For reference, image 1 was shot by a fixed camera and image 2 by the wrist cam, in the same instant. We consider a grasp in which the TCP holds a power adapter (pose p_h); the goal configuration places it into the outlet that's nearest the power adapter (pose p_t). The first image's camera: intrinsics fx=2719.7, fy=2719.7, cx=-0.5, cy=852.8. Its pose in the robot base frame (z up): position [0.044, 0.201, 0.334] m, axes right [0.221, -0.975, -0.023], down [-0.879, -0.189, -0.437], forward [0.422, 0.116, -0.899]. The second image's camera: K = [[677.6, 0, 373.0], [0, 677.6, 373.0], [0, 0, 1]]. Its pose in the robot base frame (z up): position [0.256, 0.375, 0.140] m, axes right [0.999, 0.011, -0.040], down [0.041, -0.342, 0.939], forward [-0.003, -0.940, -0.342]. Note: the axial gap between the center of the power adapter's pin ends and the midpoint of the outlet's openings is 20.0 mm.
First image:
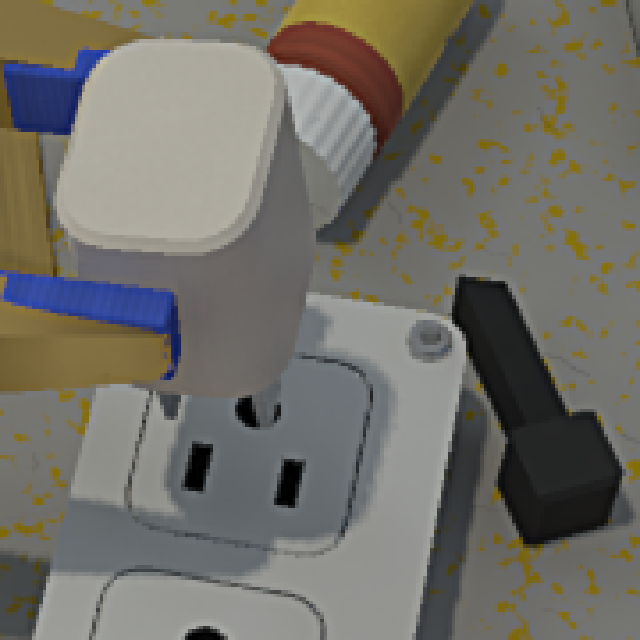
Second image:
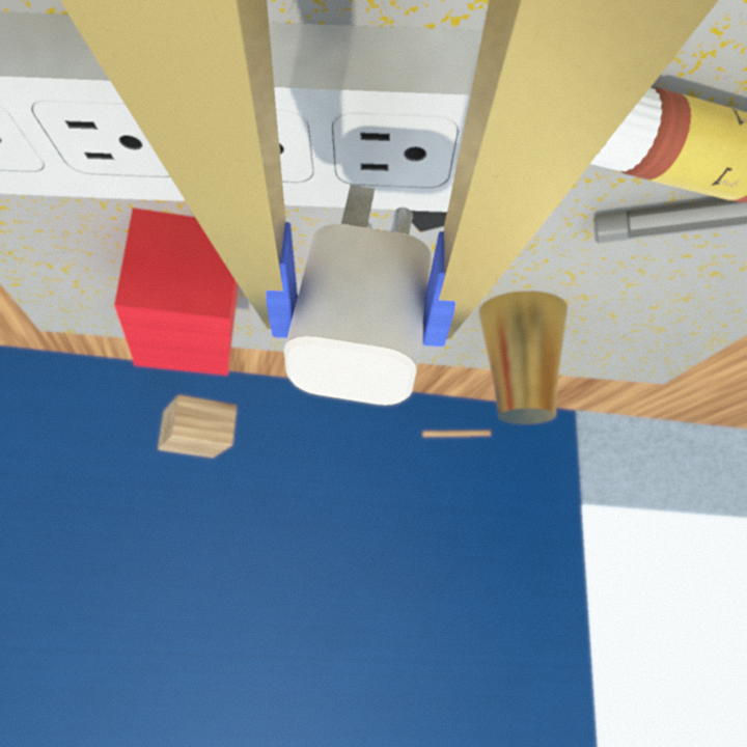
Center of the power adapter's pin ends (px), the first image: (231, 370)
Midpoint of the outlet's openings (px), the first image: (250, 444)
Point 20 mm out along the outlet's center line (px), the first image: (259, 357)
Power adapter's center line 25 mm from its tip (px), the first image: (202, 263)
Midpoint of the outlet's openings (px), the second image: (393, 153)
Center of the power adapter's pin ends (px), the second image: (381, 208)
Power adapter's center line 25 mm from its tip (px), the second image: (366, 285)
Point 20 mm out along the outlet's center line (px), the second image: (391, 216)
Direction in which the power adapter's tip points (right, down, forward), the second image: [0.15, -0.85, 0.50]
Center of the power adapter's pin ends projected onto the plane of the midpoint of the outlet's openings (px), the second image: (383, 145)
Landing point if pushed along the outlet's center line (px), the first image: (223, 456)
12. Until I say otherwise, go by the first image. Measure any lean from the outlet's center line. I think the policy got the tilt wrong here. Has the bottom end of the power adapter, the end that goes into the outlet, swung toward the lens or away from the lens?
away
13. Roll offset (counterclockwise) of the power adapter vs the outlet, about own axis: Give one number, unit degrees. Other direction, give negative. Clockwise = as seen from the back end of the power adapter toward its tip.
-2
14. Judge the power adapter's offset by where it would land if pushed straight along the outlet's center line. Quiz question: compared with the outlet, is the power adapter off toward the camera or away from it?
Toward it
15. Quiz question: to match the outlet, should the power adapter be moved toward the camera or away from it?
Away from it
